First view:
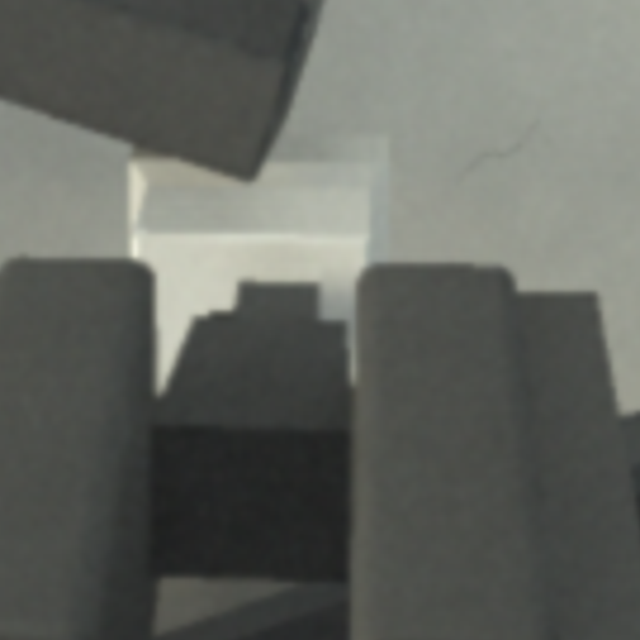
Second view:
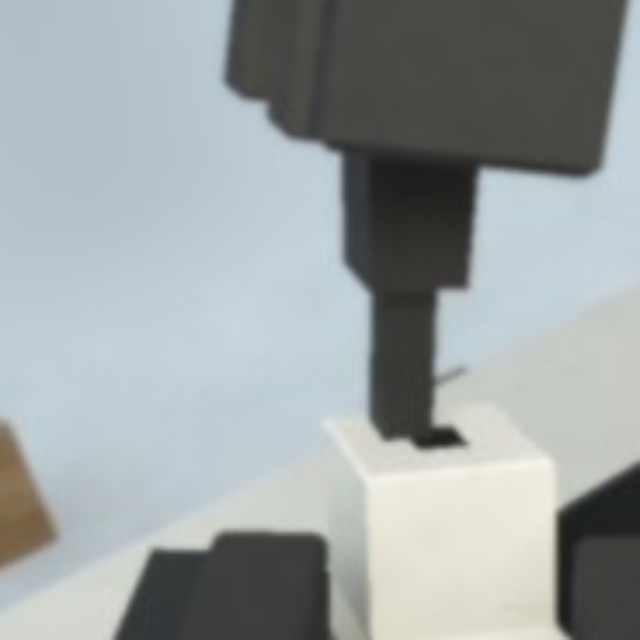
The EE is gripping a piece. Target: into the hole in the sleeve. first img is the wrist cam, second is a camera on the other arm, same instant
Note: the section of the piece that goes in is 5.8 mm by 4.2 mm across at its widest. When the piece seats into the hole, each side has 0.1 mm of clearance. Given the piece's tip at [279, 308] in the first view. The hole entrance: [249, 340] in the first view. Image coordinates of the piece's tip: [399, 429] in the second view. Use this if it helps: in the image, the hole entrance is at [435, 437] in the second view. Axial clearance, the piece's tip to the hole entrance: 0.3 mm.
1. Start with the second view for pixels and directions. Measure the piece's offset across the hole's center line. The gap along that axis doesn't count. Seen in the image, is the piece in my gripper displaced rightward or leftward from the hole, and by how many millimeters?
Leftward, 2.9 mm
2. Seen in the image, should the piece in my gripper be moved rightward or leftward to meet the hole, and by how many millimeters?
Rightward, 2.9 mm
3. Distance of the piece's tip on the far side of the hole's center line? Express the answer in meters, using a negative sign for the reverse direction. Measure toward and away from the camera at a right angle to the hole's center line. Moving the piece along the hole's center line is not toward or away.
+0.0014
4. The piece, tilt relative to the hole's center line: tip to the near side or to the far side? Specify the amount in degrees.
0 deg
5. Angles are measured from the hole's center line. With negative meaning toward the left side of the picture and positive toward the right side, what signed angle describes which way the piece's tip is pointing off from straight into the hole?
-3°
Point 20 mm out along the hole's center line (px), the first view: [236, 436]
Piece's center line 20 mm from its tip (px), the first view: [263, 416]
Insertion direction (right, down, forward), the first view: [0.00, -0.20, 0.98]
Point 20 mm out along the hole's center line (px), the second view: [430, 195]
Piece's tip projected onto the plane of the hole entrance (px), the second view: [399, 433]
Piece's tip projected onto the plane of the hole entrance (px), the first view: [279, 306]
